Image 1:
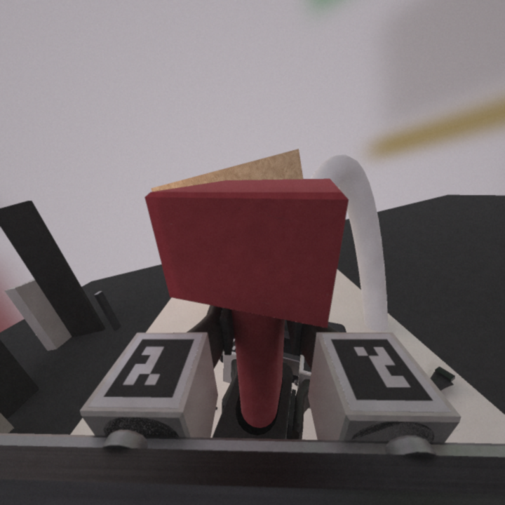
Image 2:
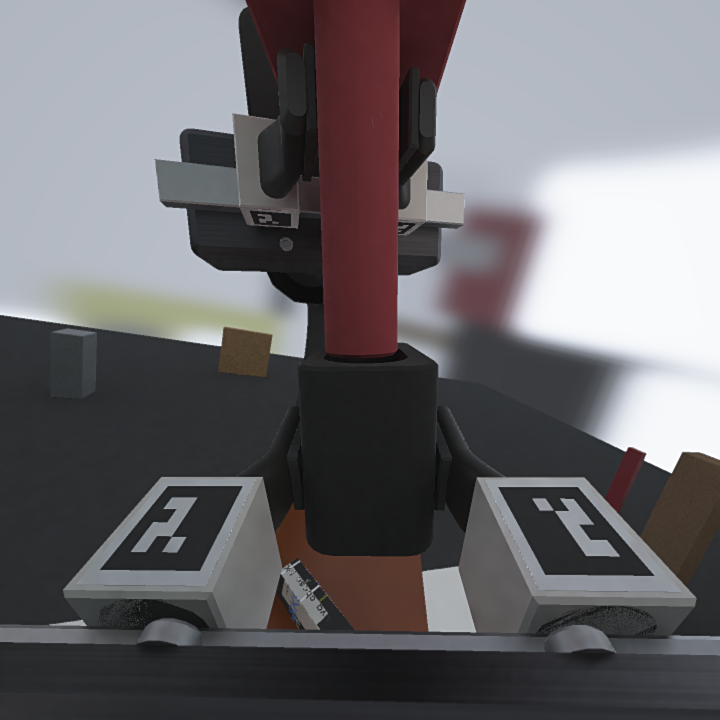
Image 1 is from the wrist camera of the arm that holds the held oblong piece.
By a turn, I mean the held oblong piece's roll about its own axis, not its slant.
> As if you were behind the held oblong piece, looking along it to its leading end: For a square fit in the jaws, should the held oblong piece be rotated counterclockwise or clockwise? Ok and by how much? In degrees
Counterclockwise, 16 degrees

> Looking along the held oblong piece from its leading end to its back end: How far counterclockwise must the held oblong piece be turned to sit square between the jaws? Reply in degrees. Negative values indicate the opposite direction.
-16

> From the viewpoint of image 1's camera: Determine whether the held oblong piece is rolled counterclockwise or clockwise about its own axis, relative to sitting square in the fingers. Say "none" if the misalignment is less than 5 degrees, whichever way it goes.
Clockwise
